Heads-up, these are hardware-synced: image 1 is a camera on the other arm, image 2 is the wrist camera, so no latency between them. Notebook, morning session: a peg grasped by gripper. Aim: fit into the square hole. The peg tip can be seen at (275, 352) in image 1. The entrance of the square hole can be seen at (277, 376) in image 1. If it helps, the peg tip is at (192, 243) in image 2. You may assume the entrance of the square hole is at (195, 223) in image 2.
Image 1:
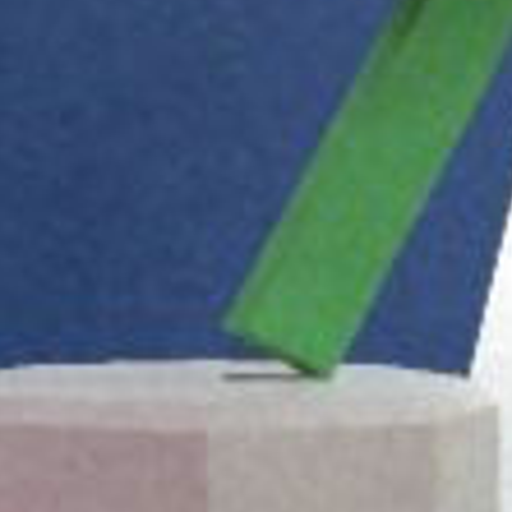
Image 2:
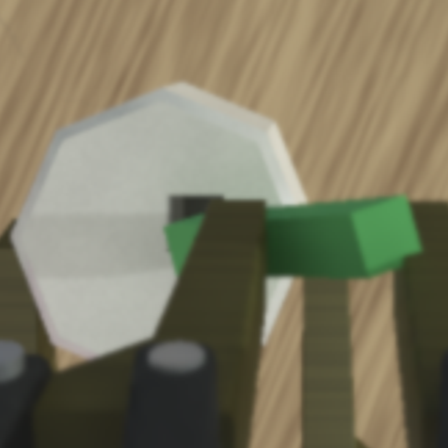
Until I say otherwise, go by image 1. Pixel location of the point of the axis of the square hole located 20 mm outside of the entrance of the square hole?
(277, 106)
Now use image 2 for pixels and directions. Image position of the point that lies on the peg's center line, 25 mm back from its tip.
(268, 240)
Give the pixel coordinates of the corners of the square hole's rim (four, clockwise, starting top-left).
(167, 194), (223, 195), (222, 252), (166, 251)
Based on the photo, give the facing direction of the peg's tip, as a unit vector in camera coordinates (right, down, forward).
[-0.48, 0.18, 0.86]
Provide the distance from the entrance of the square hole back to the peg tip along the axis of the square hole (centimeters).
0.20 cm
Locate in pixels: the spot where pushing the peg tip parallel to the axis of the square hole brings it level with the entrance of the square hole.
(193, 241)
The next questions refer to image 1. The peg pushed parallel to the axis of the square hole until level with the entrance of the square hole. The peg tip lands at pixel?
(275, 379)
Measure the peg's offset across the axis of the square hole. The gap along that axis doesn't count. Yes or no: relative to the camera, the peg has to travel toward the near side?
No
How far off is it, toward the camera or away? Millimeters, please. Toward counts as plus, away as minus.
+2.6 mm
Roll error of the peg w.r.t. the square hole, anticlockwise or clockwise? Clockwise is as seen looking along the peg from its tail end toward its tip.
Anticlockwise
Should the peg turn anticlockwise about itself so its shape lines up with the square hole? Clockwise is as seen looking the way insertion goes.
No
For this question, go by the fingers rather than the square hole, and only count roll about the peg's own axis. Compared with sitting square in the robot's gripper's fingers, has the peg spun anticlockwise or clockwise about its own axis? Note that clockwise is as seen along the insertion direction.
Anticlockwise
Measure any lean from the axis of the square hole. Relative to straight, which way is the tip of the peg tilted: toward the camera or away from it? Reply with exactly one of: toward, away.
toward
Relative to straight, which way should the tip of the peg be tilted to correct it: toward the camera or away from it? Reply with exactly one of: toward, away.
away
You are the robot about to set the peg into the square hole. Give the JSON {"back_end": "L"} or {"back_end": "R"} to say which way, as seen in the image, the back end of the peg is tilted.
{"back_end": "R"}
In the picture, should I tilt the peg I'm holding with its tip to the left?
No
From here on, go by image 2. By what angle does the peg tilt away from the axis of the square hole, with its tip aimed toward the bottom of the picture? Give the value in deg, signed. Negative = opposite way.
8
